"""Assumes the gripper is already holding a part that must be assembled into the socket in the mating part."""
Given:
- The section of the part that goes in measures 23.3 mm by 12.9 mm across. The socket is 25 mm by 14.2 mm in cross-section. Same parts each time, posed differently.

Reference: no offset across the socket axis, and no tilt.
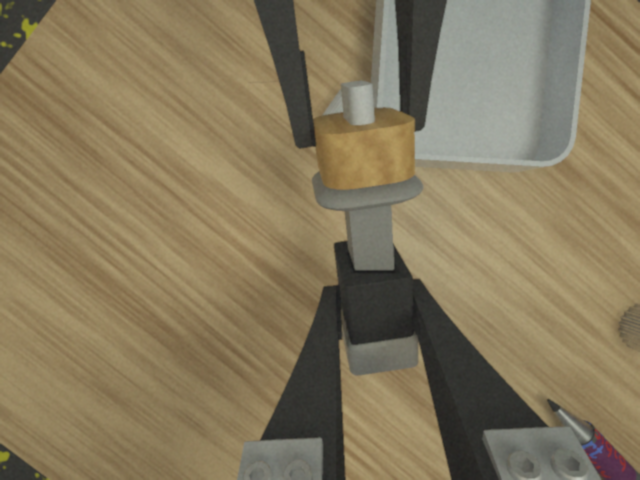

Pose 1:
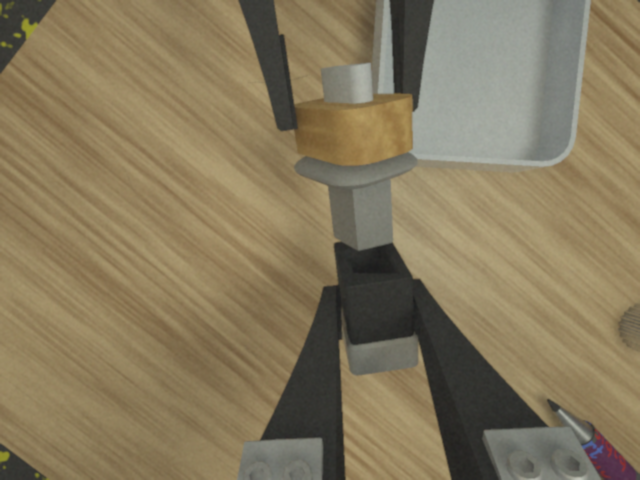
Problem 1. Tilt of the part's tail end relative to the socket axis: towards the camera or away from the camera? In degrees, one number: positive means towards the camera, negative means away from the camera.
0
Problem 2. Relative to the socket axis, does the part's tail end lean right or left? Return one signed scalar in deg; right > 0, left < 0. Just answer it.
0
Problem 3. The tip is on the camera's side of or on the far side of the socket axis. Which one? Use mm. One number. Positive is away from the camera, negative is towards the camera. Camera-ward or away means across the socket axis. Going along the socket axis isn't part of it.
+5.9
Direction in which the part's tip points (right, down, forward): [0.13, 0.89, 0.44]
